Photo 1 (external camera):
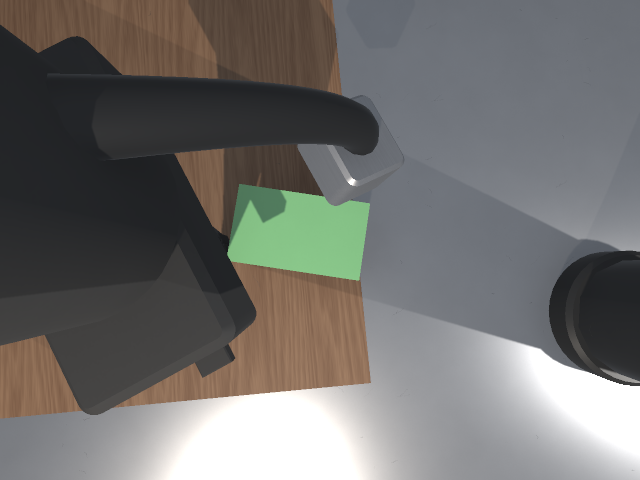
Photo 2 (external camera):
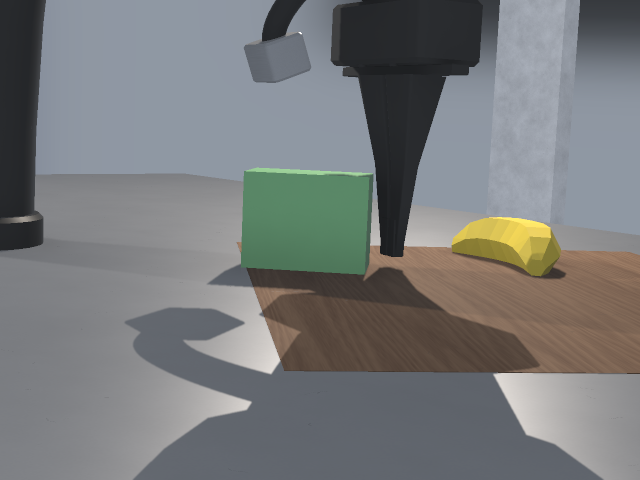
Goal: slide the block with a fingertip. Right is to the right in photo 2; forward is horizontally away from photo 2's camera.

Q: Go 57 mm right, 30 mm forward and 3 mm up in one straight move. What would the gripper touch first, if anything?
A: Nothing
